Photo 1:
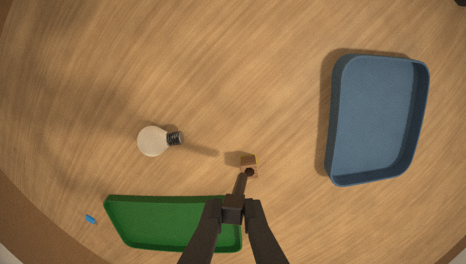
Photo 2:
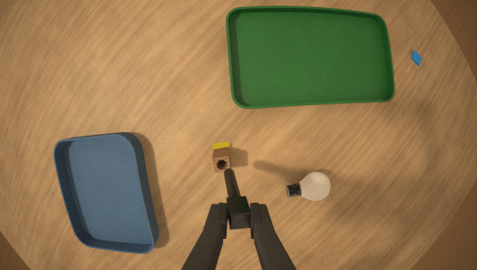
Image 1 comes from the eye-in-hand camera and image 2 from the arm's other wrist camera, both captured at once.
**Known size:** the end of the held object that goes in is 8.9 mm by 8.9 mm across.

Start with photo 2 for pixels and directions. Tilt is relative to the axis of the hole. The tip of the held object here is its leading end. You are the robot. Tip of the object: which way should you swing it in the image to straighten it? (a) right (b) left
a

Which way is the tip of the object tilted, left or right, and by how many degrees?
Left, 7 degrees

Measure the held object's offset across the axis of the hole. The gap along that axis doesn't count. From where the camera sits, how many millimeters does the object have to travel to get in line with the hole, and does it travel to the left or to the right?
7 mm, to the left

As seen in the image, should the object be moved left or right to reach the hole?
Left

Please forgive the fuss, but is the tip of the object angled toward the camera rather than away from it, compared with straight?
Yes
